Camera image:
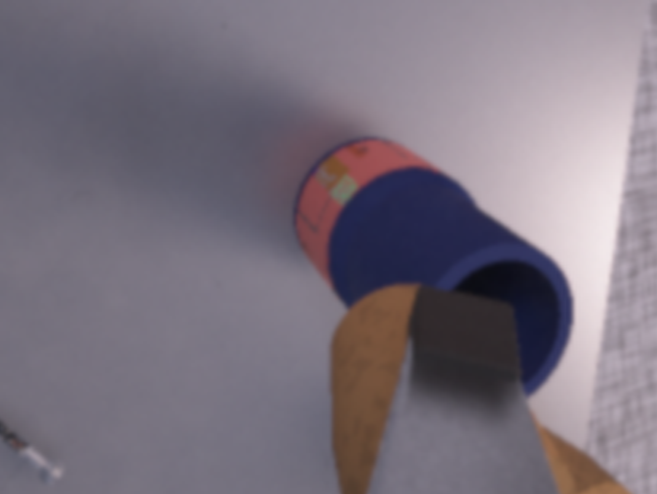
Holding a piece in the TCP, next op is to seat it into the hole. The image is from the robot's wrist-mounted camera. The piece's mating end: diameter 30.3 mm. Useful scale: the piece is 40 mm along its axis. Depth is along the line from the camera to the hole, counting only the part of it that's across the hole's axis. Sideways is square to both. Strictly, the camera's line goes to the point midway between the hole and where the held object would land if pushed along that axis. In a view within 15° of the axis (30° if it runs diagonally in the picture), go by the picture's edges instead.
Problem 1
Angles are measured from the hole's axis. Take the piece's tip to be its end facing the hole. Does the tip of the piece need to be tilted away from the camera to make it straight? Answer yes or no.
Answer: yes

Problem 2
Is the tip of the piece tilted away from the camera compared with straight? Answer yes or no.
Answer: no

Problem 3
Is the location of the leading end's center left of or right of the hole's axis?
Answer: Left

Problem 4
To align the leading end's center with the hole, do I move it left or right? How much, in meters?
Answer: 0.0149 m right

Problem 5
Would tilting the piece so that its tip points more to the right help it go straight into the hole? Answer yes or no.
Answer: no

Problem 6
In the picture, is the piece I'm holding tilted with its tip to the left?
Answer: No

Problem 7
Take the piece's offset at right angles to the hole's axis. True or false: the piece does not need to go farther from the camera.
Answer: False

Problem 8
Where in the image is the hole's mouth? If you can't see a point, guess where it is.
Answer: [497, 330]

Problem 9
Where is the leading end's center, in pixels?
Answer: [394, 339]

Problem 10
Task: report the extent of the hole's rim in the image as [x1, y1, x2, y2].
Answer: [429, 259, 560, 401]

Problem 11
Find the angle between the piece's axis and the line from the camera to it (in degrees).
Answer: 44

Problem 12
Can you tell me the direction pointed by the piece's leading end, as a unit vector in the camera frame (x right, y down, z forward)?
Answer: [-0.30, -0.38, 0.88]

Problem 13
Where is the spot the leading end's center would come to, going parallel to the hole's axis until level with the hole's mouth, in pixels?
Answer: [368, 307]
